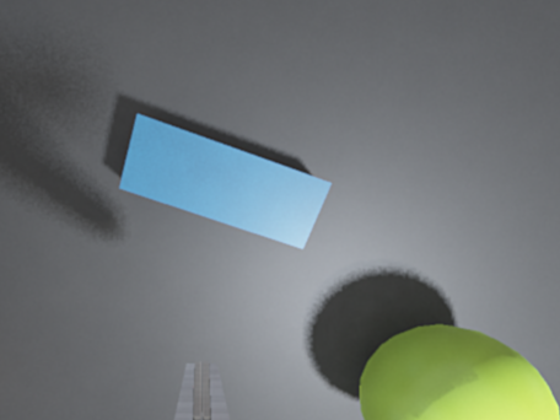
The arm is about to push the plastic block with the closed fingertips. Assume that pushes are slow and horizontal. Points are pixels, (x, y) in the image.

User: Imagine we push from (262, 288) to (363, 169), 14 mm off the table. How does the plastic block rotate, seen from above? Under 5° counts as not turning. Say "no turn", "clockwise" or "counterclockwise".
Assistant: counterclockwise
